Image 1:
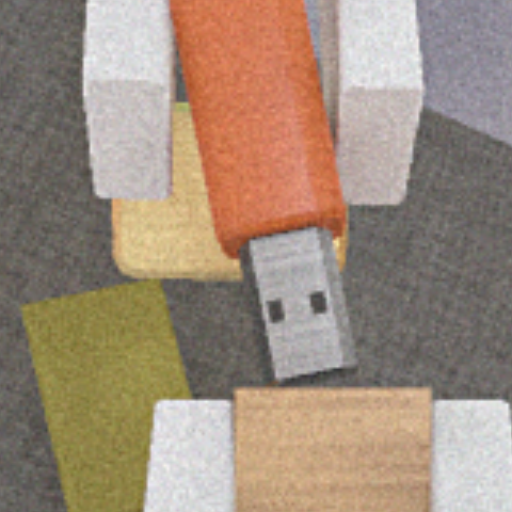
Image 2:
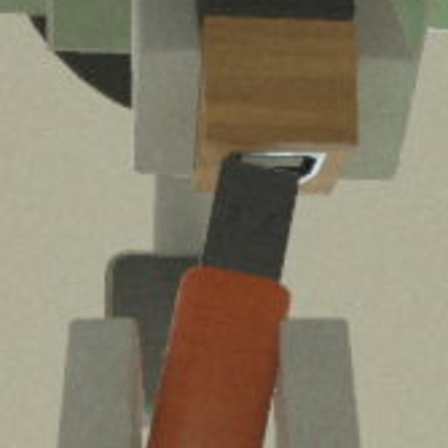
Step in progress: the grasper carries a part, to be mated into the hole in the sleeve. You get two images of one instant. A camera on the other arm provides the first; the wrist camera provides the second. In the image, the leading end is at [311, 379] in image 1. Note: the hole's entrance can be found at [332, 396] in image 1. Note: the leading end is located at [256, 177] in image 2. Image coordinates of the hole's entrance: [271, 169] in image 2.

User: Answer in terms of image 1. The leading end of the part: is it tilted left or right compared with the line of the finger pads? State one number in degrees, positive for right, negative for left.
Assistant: 11

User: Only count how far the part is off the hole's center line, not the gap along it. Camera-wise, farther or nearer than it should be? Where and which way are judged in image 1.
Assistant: Farther

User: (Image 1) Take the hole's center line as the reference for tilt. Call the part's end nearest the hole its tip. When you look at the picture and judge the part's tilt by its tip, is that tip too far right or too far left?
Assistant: The tip is too far right.
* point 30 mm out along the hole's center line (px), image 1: [332, 34]
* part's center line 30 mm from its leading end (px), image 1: [241, 28]
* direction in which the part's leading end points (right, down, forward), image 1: [0.20, 0.98, 0.01]
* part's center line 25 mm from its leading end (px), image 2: [209, 414]
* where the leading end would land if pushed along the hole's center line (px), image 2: [256, 163]
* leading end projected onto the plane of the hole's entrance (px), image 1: [311, 397]
